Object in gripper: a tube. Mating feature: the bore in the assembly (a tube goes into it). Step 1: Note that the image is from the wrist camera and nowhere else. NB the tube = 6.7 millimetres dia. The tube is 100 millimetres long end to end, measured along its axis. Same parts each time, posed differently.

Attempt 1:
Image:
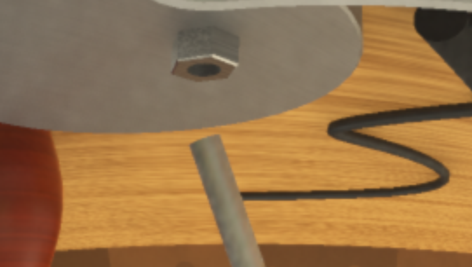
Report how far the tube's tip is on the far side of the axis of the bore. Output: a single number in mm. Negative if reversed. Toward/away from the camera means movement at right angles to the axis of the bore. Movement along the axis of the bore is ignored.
2.2
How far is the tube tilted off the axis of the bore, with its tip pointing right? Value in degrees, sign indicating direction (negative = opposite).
-19
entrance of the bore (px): [204, 70]
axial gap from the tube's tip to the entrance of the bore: 15.3 mm

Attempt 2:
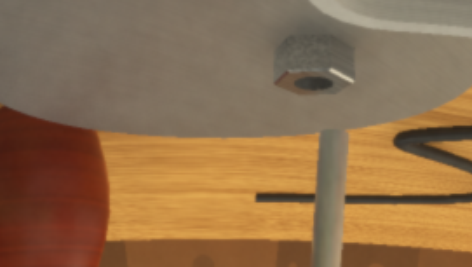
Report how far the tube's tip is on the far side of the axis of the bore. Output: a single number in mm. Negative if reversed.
29.4
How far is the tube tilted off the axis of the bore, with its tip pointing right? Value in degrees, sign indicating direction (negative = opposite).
3
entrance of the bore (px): [313, 83]
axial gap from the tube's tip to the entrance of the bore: 0.9 mm
